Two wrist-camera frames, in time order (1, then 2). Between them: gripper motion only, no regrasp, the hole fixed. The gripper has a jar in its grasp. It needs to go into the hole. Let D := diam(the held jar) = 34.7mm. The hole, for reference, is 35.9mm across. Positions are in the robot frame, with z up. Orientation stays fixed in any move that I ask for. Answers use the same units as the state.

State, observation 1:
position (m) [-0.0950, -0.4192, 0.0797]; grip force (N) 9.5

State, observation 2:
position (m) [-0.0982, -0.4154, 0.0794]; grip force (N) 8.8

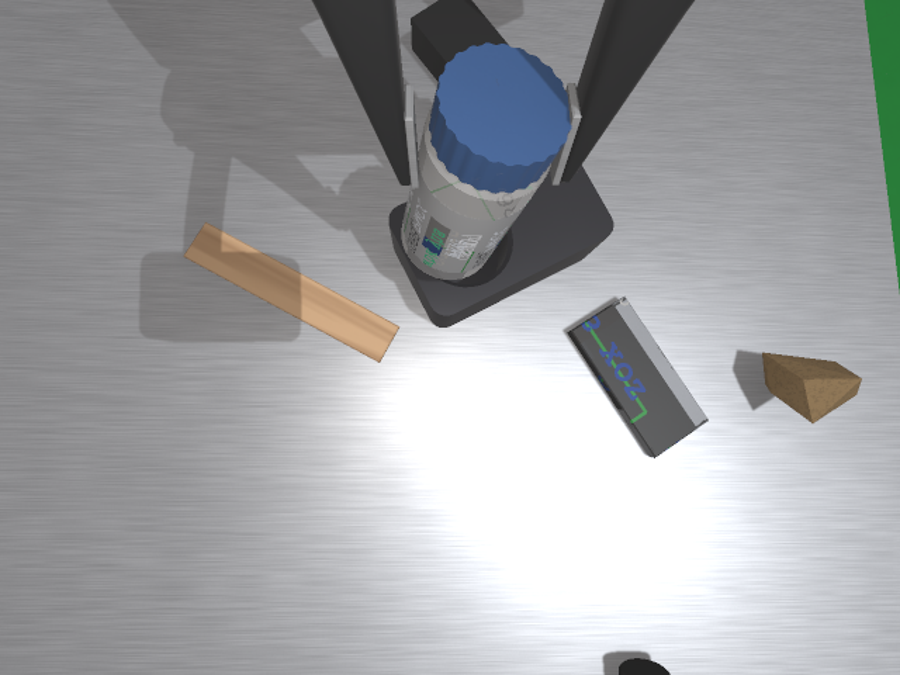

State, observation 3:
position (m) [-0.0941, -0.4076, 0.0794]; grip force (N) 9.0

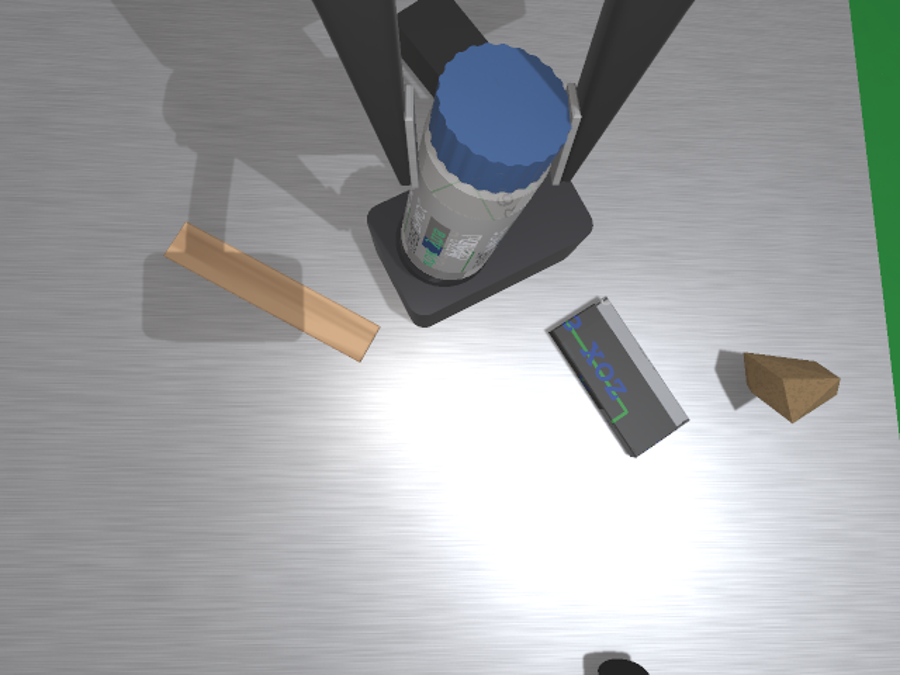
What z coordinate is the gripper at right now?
0.0794 m
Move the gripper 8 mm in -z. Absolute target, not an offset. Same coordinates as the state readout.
[-0.0941, -0.4076, 0.0714]
